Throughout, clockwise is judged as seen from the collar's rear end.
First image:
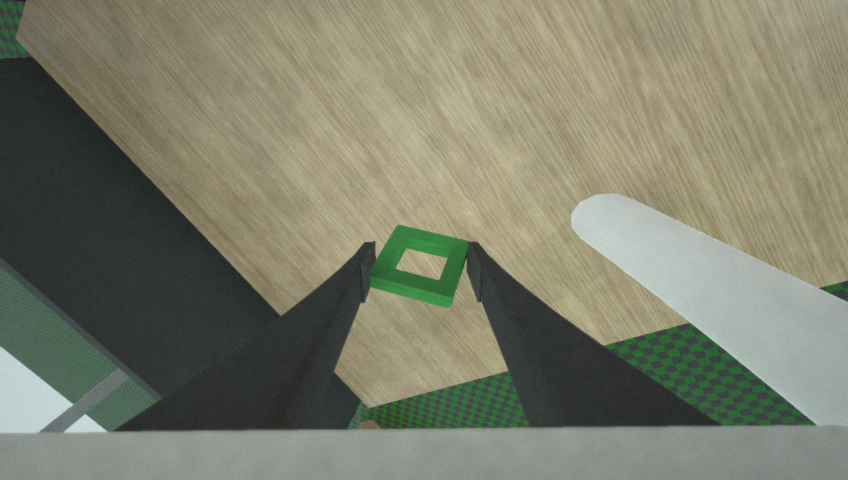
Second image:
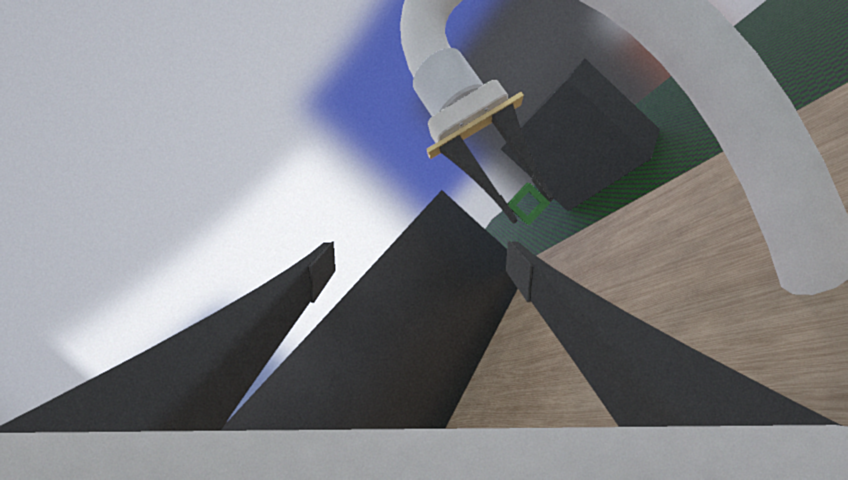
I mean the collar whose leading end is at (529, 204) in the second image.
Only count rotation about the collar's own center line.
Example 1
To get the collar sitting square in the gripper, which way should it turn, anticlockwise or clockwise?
anticlockwise
